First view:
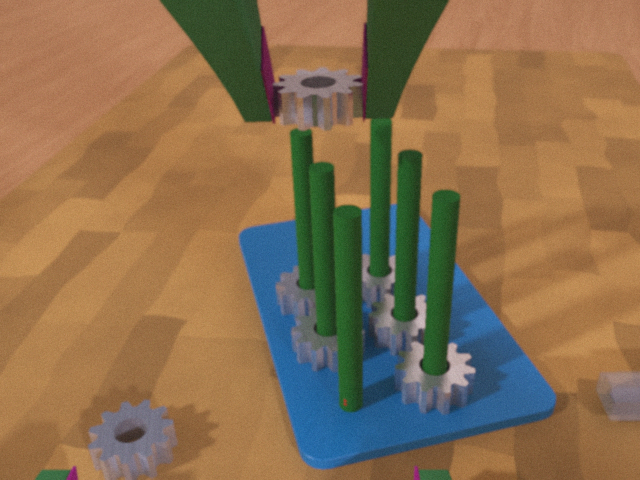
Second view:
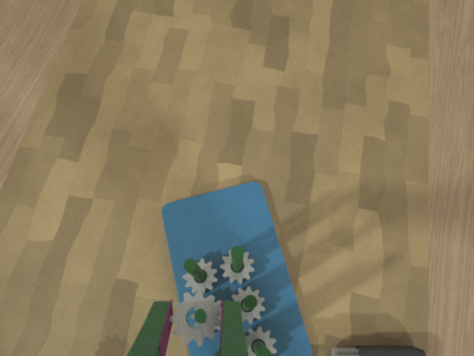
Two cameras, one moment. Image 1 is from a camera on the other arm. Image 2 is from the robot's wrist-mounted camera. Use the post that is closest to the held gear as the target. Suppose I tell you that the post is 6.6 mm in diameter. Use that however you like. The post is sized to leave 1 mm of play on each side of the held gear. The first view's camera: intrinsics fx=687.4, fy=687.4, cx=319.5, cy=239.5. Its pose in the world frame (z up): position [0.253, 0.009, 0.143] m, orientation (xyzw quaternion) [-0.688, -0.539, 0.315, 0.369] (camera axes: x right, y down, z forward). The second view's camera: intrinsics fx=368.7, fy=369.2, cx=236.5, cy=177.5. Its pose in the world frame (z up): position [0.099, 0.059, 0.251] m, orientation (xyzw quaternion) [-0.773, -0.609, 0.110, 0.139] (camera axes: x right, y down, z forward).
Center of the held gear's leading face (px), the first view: [319, 113]
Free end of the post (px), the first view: [321, 167]
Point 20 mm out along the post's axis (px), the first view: [318, 92]
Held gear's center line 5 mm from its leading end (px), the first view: [318, 94]
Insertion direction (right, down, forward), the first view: [0.04, 0.85, 0.53]
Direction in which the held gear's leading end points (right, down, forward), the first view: [0.04, 0.85, 0.53]
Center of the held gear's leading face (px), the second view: [197, 317]
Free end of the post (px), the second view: [201, 315]
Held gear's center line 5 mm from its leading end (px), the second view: [196, 317]
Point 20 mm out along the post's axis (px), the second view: [196, 315]
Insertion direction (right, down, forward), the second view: [0.00, 0.35, 0.94]
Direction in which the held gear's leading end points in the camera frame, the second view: [0.00, 0.35, 0.94]
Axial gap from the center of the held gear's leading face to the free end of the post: 1.49 cm
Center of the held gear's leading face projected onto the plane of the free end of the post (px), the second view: [201, 317]
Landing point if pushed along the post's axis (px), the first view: [321, 168]
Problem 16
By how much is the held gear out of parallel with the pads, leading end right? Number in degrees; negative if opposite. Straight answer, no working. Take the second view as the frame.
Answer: 0
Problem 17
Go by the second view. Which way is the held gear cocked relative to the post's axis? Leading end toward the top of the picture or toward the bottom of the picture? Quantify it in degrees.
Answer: 0°
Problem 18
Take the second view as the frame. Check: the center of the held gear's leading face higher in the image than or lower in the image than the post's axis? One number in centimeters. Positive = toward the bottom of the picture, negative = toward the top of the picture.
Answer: +0.06
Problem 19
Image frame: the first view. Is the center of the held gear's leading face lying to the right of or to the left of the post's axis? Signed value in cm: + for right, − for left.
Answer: 0.00
